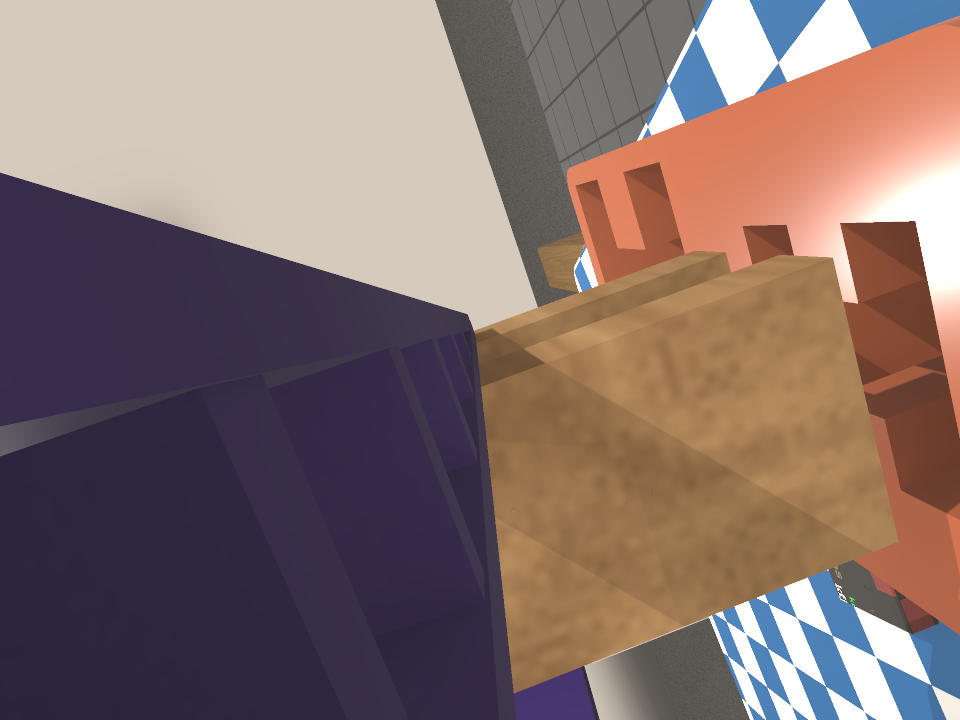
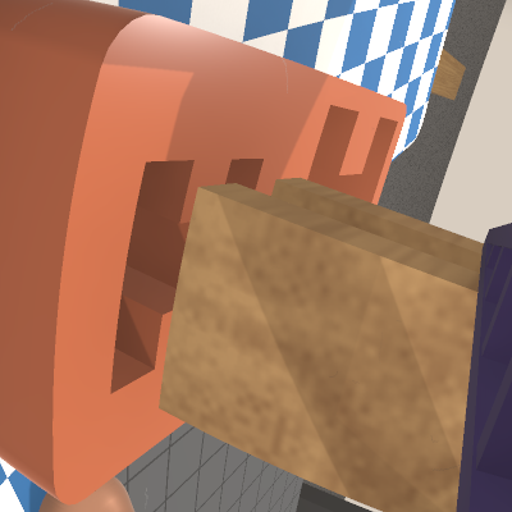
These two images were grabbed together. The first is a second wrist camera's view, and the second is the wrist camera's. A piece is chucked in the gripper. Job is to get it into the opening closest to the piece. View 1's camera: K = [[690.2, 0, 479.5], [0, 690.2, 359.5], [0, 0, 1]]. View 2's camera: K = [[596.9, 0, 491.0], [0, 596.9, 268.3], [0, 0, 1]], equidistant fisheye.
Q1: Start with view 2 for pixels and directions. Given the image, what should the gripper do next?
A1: It's lined up and straight, so slide it straight in.
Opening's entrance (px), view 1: (842, 354)
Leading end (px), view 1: (781, 375)
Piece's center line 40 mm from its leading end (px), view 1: (535, 468)
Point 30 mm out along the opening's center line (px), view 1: (659, 423)
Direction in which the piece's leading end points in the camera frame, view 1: [0.94, -0.34, 0.05]
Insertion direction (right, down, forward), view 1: [0.94, -0.34, 0.05]
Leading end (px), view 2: (232, 281)
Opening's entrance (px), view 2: (189, 264)
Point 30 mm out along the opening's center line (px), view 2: (327, 322)
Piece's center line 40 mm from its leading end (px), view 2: (430, 361)
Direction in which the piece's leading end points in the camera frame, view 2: [-0.94, -0.34, 0.03]
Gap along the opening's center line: 9.6 mm
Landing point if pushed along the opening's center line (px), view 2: (191, 263)
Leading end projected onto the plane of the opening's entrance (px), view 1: (839, 353)
